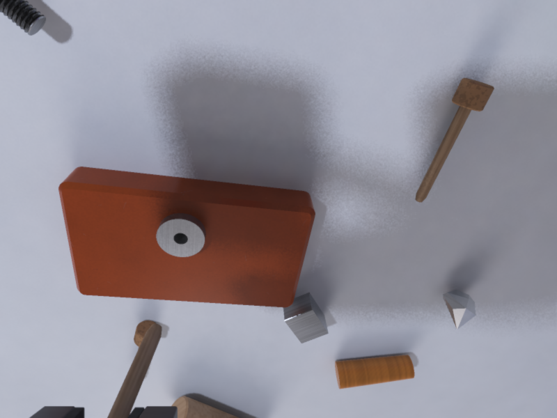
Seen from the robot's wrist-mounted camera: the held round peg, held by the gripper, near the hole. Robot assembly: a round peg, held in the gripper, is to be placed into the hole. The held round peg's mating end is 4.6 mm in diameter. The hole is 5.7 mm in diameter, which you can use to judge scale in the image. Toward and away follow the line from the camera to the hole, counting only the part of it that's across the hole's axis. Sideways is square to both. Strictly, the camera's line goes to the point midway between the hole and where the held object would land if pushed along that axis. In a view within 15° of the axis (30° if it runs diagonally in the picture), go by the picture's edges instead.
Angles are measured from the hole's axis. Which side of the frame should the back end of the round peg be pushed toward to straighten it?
Right
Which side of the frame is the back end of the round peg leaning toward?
Left
